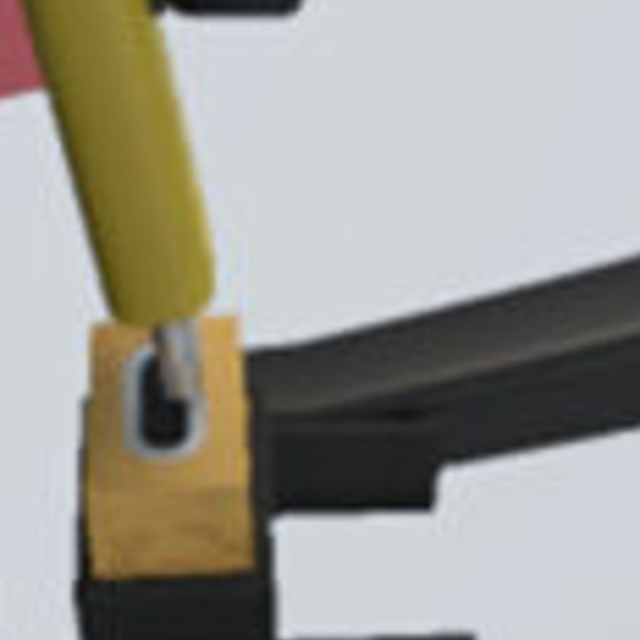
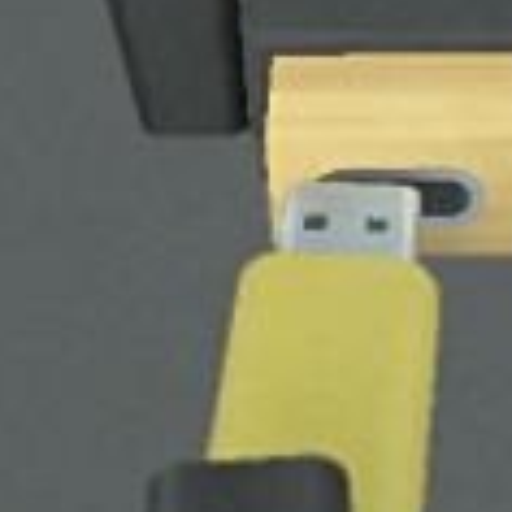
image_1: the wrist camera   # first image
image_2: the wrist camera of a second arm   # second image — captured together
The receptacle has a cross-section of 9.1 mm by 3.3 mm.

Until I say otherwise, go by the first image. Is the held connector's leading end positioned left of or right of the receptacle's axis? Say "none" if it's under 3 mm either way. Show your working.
Tip at (183, 360), receptacle at (164, 399)
Gap along the axis ≈ 0.9 mm
Pushed straight in, it lands at (184, 369)
Its miss has a component of 22.2 px right
Scale that way ≈ 15.77 px/mm
Offset = 22.2 / 15.77 = 1.4 mm
Answer: none
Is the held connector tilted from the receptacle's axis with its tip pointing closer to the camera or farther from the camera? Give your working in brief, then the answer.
If it were straight, the held connector would be seen about 46° from end-on
It's seen about 52° from end-on
Its tail end leans 52 - 46 = 6° farther from the camera, so its tip points closer to the camera
Answer: Closer
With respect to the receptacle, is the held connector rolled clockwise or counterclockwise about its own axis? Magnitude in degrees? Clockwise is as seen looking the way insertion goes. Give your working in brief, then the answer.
Across its tip, its midline runs from (164, 363) to (202, 356)
Matched to the receptacle, that would run from (164, 363) to (202, 357)
So it's rolled about 2° counterclockwise
Answer: 2° counterclockwise
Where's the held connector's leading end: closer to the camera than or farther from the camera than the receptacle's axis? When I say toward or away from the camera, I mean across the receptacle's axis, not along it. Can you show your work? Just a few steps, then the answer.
The first image: tip at (183, 360), receptacle at (164, 399)
The second image: tip at (353, 193), receptacle at (397, 198)
Let g be the gap along the axis, d the offset away from the first image's camera, and s the offset to the right in the first image
s ≈ 1.4 mm
In the first image it looks 2.4 mm out along the axis: 0.71 g + 0.7 d - 0.01 s = 2.4
In the second image it looks -2.7 mm across the axis (right is positive): -1.0 d - 0.06 s = -2.7
Solving: g = 0.8 mm, d = 2.6 mm
Answer: Farther
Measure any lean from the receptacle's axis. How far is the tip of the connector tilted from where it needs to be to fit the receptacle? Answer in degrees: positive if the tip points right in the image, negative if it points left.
+7°
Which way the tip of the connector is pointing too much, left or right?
It points too much to the right.
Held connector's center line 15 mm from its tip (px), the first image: (134, 169)
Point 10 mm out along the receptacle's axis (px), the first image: (153, 283)
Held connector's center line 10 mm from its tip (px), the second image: (335, 330)
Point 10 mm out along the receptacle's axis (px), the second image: (398, 319)
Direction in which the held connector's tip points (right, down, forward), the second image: [0.08, -0.71, 0.70]
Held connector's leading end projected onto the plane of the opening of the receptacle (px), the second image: (353, 183)
